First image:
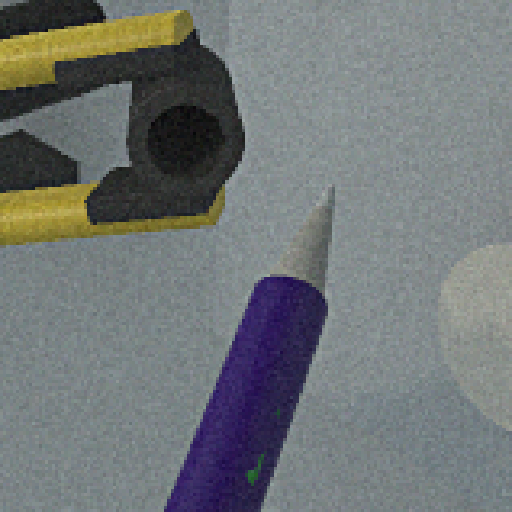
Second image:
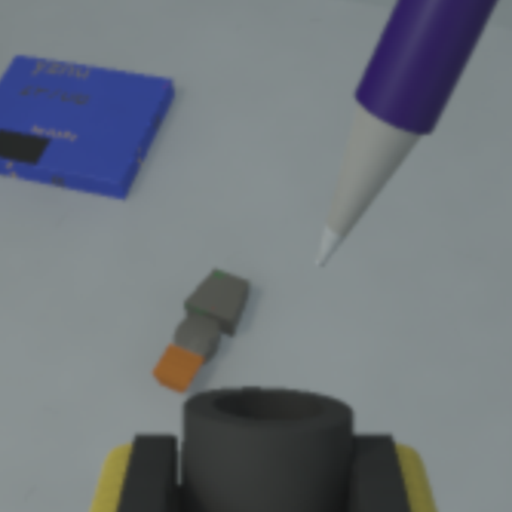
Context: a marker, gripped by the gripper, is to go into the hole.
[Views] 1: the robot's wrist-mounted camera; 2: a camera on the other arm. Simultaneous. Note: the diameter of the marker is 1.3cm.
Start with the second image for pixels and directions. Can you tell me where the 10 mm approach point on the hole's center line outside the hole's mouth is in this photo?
(272, 333)

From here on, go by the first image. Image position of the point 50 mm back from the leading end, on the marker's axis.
(251, 408)

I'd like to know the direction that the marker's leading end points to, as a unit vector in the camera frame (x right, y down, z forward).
[0.35, -0.74, 0.57]

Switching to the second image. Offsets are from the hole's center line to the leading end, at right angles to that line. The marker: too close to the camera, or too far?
Too far

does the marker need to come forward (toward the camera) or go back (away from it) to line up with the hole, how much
forward, 25.8 mm

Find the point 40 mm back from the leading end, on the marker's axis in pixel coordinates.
(427, 42)

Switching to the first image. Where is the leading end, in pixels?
(332, 186)

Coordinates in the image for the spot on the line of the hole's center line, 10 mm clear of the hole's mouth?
(186, 159)

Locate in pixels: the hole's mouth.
(185, 142)

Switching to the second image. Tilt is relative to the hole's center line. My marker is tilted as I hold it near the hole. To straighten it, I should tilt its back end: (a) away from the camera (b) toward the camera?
a

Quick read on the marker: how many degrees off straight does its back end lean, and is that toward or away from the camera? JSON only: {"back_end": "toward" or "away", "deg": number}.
{"back_end": "toward", "deg": 25.3}

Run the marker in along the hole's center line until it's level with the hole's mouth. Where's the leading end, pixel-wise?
(313, 369)

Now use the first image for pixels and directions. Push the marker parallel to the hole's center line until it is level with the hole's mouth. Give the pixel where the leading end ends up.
(318, 154)

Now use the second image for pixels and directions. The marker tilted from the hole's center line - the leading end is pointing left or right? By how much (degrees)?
Left, 19.8°

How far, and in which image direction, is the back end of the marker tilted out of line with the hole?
19.8° to the right

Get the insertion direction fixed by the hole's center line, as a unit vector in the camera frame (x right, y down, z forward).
[-0.05, 1.00, 0.05]

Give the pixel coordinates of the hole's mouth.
(269, 405)

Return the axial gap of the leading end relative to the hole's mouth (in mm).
17.2 mm

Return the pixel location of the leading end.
(319, 264)
